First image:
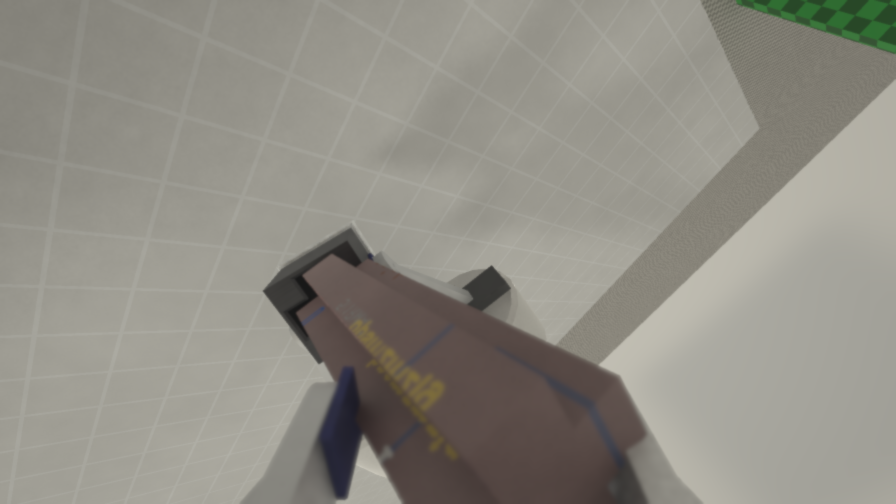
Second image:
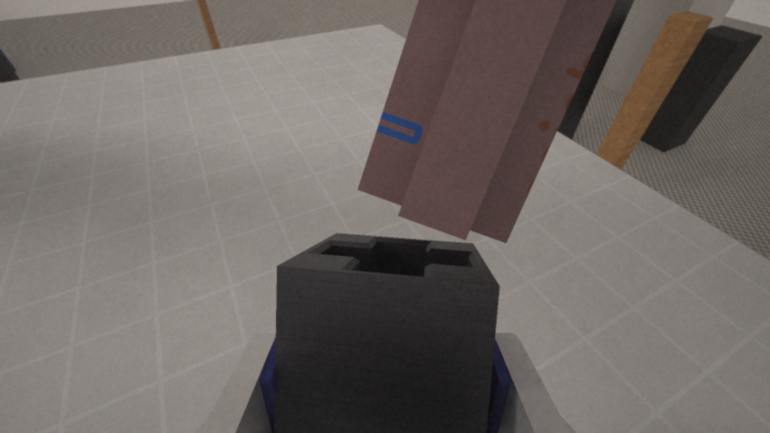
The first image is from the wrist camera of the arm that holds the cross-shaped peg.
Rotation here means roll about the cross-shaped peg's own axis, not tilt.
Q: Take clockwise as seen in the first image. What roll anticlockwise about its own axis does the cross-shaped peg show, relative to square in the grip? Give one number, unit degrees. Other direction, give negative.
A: 31.7
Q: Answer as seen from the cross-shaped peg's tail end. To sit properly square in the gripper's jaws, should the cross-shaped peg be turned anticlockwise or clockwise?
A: Clockwise
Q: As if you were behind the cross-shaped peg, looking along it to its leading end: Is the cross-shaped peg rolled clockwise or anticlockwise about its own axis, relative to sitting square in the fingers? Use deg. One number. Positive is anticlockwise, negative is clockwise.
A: 31.7
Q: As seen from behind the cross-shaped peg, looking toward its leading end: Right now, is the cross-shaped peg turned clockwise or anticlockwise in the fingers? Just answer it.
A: Anticlockwise
